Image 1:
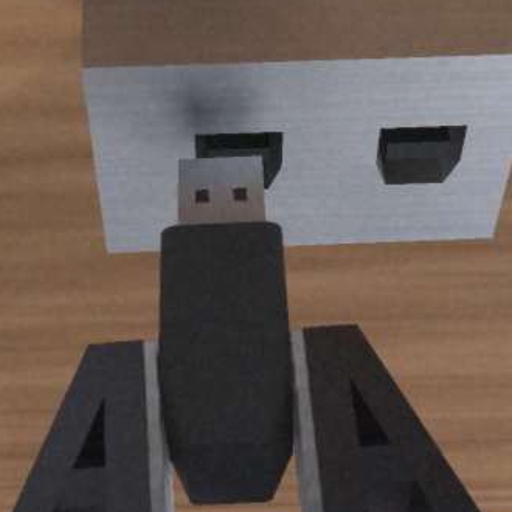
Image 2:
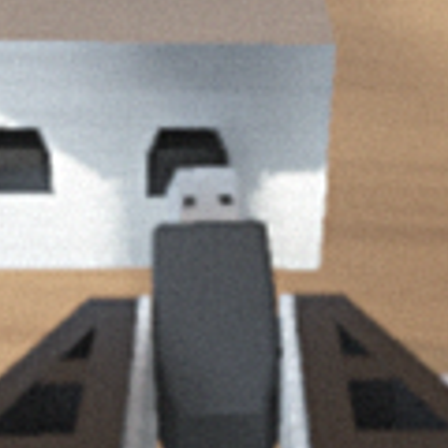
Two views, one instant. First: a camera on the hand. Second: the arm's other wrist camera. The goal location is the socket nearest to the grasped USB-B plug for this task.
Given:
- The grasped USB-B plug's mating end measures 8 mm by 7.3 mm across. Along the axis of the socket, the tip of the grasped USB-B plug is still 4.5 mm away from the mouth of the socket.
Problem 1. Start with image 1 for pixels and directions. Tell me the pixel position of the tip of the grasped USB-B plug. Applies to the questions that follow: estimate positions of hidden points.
[222, 185]
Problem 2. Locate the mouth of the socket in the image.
[238, 162]
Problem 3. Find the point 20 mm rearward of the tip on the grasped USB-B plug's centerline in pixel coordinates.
[226, 335]
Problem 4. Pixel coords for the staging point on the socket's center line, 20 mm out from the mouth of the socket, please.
[250, 320]
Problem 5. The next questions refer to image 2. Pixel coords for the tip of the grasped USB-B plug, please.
[206, 197]
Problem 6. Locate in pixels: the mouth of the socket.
[187, 163]
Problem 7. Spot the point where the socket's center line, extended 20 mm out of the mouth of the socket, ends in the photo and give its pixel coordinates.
[187, 264]
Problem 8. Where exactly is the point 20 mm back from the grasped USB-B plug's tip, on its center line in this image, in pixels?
[214, 326]
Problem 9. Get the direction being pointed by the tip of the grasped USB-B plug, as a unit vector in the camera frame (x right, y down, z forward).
[-0.04, -0.69, 0.72]
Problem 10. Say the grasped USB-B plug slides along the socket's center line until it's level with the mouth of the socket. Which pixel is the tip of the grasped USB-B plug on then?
[205, 176]
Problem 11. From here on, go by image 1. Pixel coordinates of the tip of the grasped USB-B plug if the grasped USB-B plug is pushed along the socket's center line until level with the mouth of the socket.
[219, 152]
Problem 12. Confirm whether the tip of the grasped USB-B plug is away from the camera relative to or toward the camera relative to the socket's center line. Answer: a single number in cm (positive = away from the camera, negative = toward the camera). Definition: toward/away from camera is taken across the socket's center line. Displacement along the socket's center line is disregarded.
-0.16
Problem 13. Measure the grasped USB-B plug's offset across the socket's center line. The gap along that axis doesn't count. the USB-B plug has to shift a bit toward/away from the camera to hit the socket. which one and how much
away, 1.6 mm
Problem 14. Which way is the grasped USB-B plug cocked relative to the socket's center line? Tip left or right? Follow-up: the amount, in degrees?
1° right
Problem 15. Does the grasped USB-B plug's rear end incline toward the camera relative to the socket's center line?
yes
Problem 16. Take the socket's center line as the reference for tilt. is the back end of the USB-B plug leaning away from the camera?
no
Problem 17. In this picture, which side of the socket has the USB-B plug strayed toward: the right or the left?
It has strayed toward the left.
